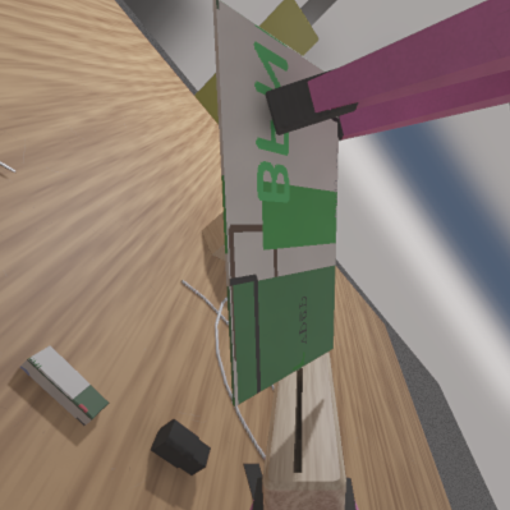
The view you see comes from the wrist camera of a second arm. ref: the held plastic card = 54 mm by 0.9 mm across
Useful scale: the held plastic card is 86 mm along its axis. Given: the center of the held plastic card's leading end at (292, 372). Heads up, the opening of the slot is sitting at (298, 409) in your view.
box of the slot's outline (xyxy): [293, 368, 302, 472]
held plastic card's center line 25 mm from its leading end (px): (292, 291)
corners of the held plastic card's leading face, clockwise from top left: (236, 404), (329, 349), (331, 350), (238, 405)
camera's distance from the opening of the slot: 12.9 cm
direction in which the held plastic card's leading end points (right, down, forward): [0.00, 0.96, 0.26]
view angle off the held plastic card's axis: 68°
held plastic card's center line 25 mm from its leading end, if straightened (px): (291, 294)
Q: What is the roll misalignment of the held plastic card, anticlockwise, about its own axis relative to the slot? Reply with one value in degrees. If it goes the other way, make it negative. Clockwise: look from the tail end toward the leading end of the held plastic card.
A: -31
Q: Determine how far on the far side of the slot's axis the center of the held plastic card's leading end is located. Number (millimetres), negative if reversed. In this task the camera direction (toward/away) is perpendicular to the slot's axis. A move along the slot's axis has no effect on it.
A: -0.8
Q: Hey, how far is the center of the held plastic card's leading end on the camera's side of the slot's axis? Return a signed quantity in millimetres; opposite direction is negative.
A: 0.8
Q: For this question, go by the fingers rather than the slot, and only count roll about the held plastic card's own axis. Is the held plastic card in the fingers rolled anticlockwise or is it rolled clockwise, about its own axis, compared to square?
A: clockwise
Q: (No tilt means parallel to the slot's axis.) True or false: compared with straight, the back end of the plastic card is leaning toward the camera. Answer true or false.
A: false
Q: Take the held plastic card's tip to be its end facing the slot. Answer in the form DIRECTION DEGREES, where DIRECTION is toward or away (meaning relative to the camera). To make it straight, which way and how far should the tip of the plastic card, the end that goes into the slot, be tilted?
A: away 8
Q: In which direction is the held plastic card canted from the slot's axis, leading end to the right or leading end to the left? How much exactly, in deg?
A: 0°
